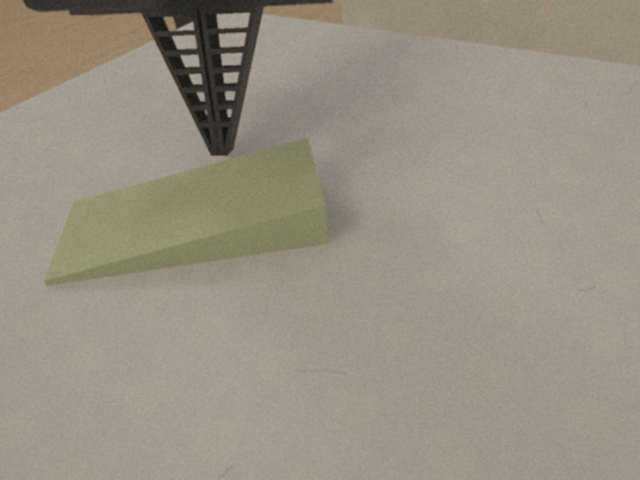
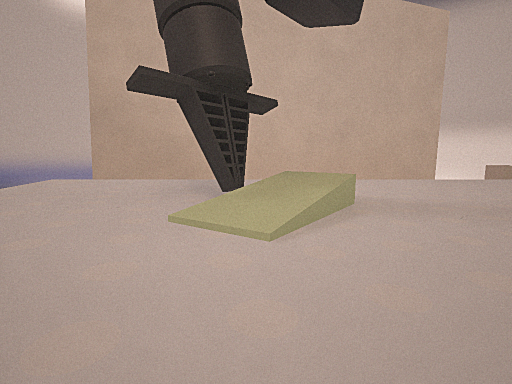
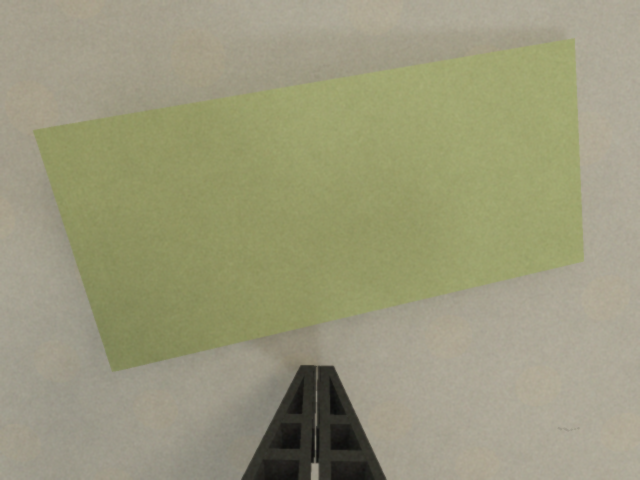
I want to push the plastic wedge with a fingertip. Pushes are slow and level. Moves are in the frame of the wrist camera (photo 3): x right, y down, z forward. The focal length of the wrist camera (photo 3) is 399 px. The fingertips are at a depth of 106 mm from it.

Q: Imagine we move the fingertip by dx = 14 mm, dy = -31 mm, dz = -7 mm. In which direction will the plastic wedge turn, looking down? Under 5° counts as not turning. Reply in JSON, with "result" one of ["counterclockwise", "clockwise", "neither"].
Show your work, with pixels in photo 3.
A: The push goes from [316, 383] to [372, 269].
In photo 3, it goes mostly up.
The center of mass is at [283, 212].
The push's line passes right of the center of mass.
Pushing up, right of the center of mass, turns it counterclockwise.
Answer: {"result": "counterclockwise"}

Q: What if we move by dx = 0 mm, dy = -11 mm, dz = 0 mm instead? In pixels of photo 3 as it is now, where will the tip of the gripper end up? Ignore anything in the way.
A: [316, 341]

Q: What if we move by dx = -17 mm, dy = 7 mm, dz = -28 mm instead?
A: [230, 469]

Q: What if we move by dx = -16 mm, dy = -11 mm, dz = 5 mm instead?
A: [258, 335]

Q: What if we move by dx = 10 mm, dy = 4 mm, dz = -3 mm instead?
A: [356, 403]

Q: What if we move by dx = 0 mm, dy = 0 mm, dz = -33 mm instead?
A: [315, 448]
